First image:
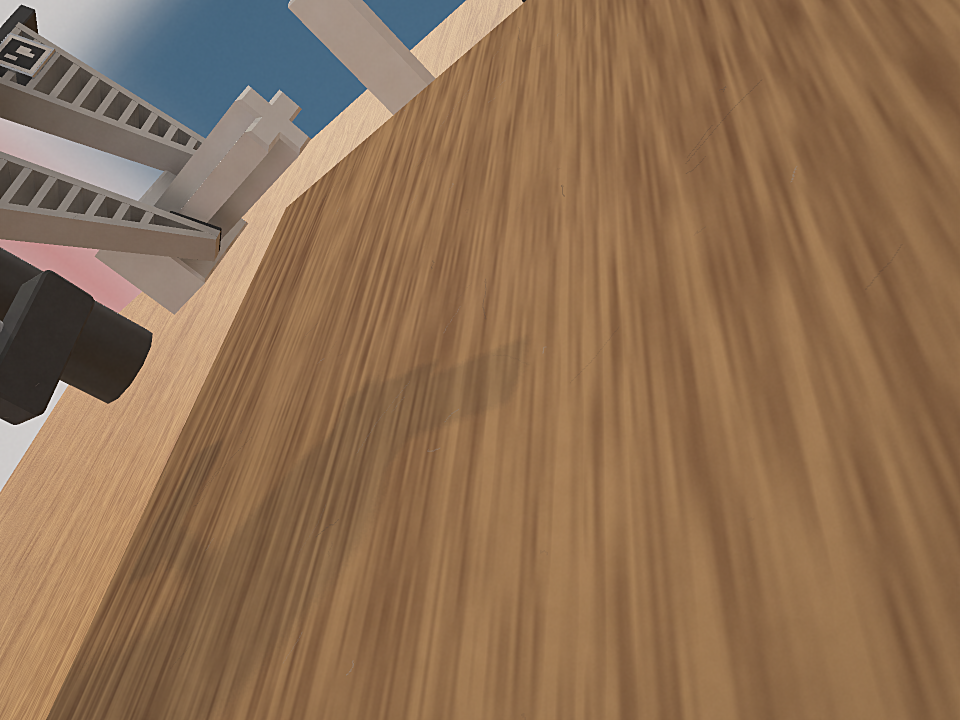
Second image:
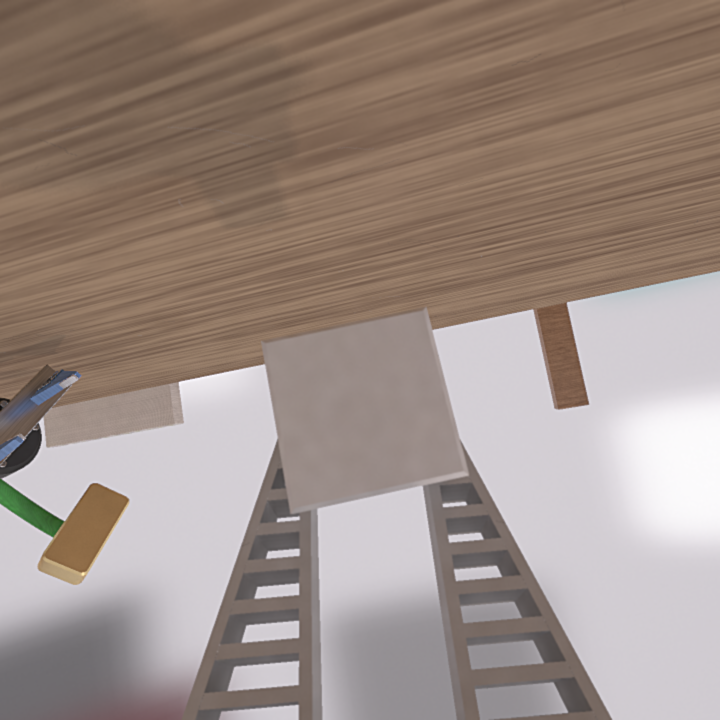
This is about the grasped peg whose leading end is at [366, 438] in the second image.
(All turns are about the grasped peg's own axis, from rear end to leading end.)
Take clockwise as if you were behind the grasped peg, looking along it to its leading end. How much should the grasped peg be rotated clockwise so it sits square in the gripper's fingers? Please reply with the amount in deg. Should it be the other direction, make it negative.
+7
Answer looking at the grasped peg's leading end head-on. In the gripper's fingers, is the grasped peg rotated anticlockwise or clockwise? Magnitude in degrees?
7° clockwise
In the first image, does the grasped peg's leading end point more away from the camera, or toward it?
toward
